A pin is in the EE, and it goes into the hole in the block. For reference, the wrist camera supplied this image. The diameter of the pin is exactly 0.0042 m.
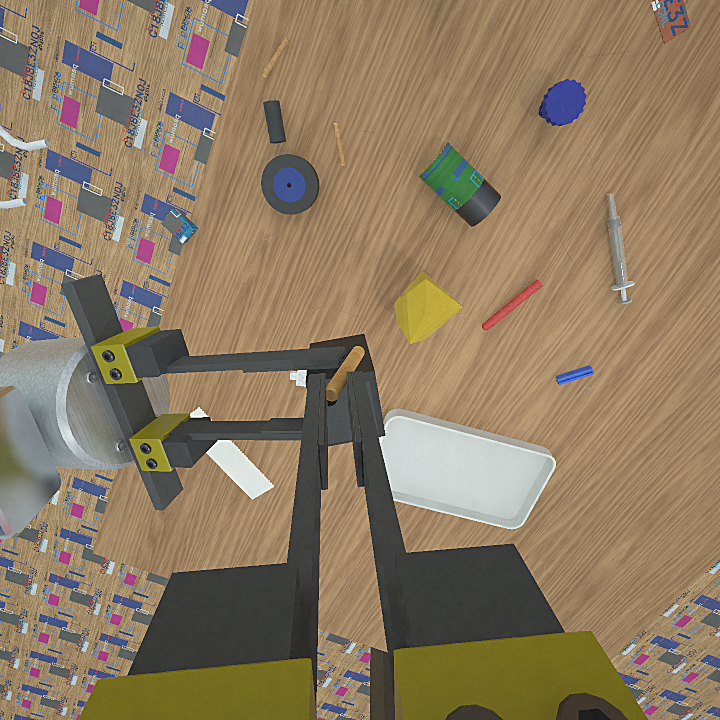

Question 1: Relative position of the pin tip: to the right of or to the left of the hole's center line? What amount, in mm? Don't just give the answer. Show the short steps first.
Tip at [358, 351], hole at [329, 399]
Gap along the axis ≈ 0.9 mm
Pushed straight in, it lands at [358, 350]
Its miss has a component of 34.0 px to the right
Scale that way ≈ 2.96 px/mm
Offset = 34.0 / 2.96 = 11.5 mm
=> Right, 11.5 mm
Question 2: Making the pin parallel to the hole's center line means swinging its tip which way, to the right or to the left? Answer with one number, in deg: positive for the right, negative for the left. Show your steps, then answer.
Tip at [358, 351]
30 mm back along its center line: [332, 391]
If it were straight, that would be at [366, 389]
The difference has a component of 34.0 px to the left
At about 3.77 px/mm, that's 34.0 / 3.77 = 9.0 mm
Its back end leans asin(9.0 / 30) = 17° that way, so its tip points to the right
=> -17
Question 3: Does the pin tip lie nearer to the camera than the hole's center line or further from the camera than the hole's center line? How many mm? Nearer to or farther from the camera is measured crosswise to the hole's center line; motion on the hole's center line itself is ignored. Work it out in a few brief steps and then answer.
Tip at [358, 351], hole at [329, 399]
Gap along the axis ≈ 0.9 mm
Pushed straight in, it lands at [358, 350]
Its miss has a component of 45.8 px nearer to the camera
Scale that way ≈ 2.73 px/mm
Offset = 45.8 / 2.73 = 16.8 mm
=> Nearer, 16.8 mm
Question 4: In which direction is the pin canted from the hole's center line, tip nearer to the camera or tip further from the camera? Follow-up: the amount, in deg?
0 degrees
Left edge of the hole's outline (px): [321, 400]
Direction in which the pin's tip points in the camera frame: [0.23, -0.36, 0.90]
